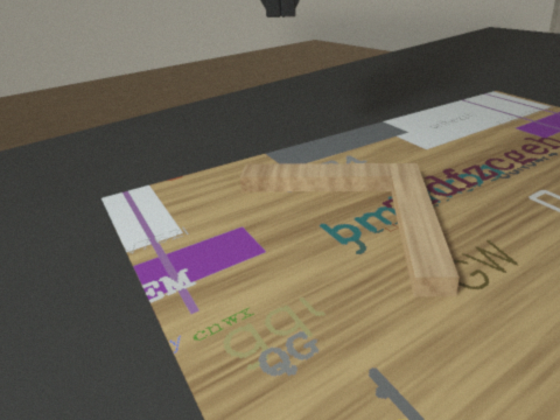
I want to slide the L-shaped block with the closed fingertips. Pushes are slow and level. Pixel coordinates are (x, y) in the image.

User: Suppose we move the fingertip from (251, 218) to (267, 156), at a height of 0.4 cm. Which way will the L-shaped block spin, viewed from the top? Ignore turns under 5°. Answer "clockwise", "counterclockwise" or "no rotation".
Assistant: clockwise
